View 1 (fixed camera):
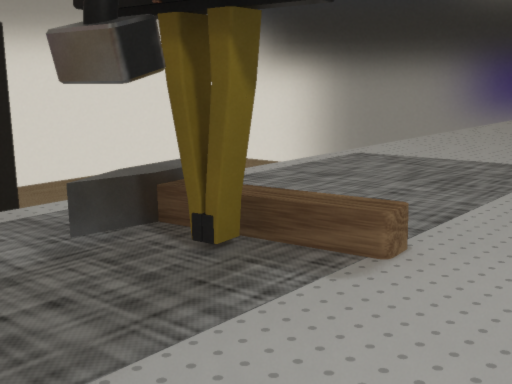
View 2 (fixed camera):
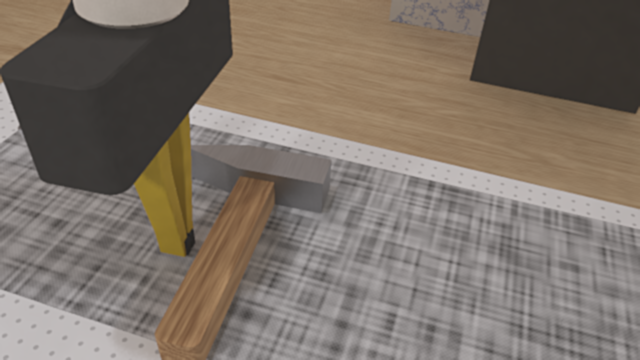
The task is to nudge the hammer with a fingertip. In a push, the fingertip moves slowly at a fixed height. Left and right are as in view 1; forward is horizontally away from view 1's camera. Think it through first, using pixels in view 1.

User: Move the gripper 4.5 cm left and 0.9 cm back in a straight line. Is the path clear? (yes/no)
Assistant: Path of the gripper's tip: (215, 237) to (129, 243)
Height above the table: 0.5 cm to 0.5 cm
Nothing is in the way.
Answer: yes
